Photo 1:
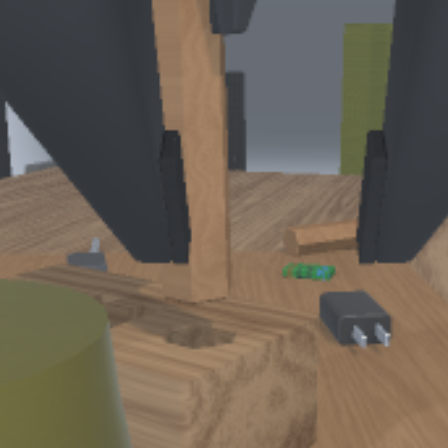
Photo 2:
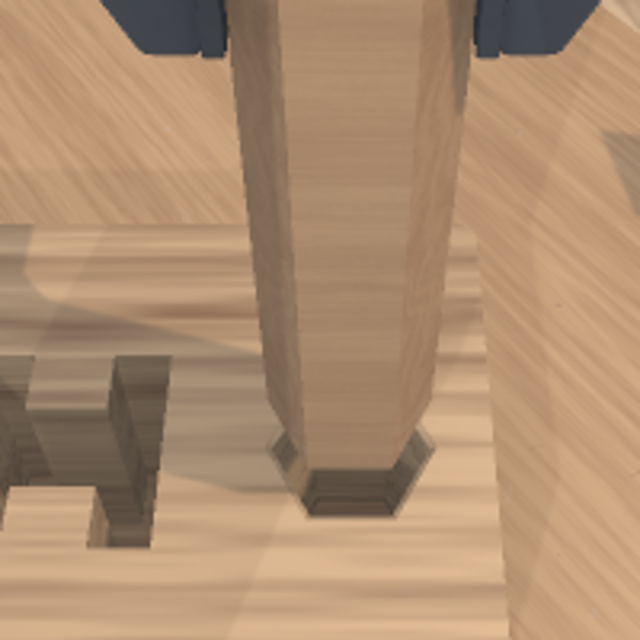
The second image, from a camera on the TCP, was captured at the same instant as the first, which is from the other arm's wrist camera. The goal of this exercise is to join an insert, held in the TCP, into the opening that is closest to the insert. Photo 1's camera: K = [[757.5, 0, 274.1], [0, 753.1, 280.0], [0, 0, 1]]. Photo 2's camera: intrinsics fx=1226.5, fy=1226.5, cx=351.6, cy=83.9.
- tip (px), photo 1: (198, 293)
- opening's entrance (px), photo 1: (200, 335)
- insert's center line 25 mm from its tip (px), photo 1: (195, 223)
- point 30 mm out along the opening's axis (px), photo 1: (198, 252)
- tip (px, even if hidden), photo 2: (349, 403)
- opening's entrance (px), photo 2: (350, 446)
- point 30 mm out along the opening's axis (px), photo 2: (350, 353)
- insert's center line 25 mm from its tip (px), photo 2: (349, 323)
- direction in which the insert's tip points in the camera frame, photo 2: [0.00, 0.65, 0.76]
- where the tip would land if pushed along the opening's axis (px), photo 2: (349, 448)
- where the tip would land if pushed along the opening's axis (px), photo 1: (199, 335)
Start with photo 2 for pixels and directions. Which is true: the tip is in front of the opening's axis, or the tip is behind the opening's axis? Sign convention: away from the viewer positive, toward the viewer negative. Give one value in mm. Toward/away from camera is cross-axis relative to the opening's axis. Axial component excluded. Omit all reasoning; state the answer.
-0.3
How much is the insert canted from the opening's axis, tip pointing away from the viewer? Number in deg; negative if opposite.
2
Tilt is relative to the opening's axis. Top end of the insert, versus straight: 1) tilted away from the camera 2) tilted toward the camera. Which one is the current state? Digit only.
2
